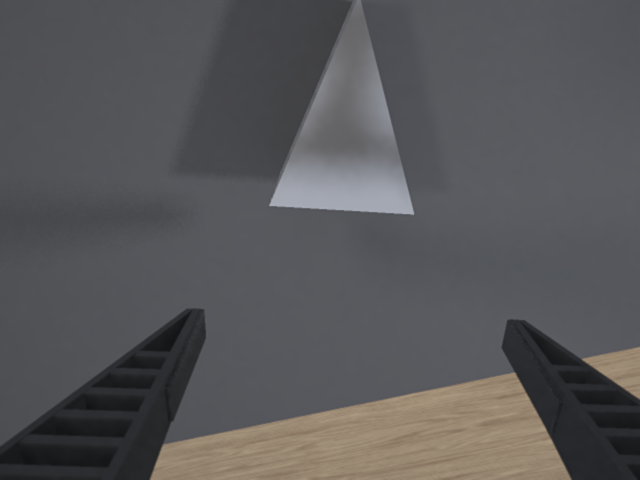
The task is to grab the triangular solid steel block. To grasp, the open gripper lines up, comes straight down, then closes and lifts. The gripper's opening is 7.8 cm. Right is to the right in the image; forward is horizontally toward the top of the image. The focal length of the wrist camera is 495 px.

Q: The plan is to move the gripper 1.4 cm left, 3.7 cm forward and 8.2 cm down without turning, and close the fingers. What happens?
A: It's held firmly, and lifts cleanly.

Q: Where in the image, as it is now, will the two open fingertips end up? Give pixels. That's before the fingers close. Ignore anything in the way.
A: [208, 123] and [411, 131]

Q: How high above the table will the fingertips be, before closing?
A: 1.9 cm

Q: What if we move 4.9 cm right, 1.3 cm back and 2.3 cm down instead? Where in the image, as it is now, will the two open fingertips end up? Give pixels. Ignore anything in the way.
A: [381, 320] and [631, 328]

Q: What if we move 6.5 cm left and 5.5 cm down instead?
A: [61, 239] and [275, 246]

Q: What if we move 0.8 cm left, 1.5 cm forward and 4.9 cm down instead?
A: [210, 205] and [439, 213]

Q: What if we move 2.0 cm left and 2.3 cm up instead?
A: [91, 380] and [448, 392]
